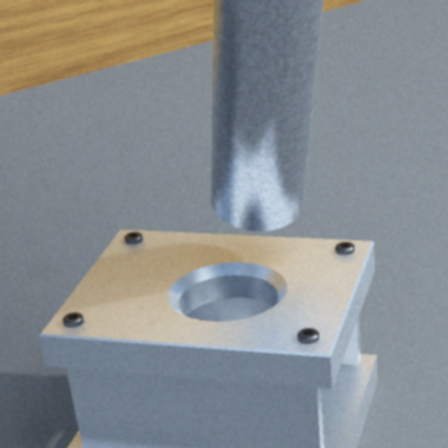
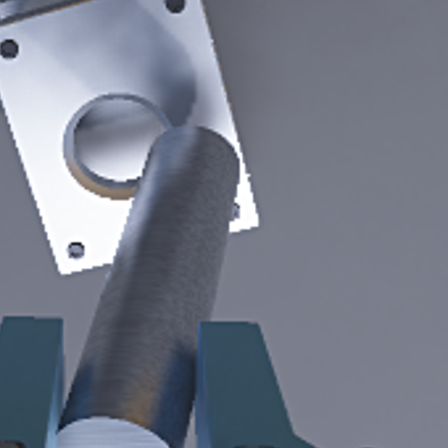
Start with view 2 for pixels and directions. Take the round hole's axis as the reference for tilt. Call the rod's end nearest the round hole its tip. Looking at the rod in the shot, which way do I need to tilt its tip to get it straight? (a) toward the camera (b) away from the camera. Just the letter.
b
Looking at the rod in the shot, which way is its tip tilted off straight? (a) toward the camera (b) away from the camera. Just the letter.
a
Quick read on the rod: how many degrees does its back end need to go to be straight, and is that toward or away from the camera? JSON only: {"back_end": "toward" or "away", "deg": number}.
{"back_end": "toward", "deg": 14}
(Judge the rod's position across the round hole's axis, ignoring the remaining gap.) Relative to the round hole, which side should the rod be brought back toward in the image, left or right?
Left
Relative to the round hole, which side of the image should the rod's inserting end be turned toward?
Left
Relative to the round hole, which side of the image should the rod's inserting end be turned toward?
Left
